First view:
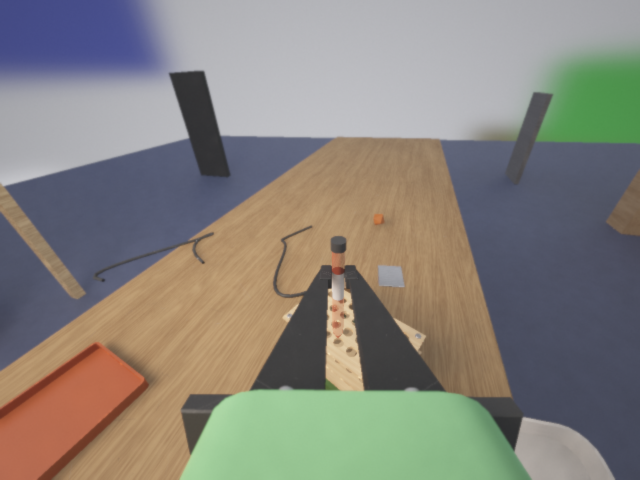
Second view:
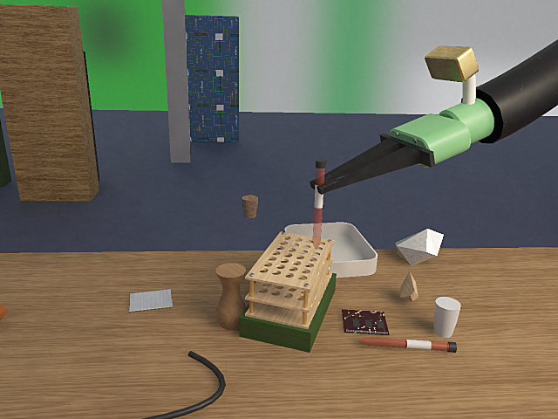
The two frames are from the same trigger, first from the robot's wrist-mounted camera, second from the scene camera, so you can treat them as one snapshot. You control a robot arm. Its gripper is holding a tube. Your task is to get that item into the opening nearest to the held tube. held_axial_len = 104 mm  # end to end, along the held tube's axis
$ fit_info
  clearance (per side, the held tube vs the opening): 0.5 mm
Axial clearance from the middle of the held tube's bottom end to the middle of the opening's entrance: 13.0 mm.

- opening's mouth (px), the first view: (338, 342)
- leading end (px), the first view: (337, 337)
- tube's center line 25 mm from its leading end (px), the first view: (338, 318)
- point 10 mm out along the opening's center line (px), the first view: (338, 335)
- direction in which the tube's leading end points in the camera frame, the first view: [0.02, 0.85, 0.53]
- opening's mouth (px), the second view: (312, 259)
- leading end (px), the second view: (316, 249)
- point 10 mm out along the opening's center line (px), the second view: (312, 251)
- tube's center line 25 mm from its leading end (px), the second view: (317, 228)
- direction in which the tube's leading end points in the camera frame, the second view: [-0.02, 0.93, 0.36]
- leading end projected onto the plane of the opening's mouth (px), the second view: (315, 259)
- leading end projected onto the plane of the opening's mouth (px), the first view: (338, 345)

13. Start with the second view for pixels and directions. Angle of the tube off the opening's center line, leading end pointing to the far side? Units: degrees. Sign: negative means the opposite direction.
-1

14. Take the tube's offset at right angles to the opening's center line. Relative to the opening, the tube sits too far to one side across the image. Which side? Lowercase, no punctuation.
right

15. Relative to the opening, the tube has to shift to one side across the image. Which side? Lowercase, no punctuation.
left

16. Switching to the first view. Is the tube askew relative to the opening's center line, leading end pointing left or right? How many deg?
1° left
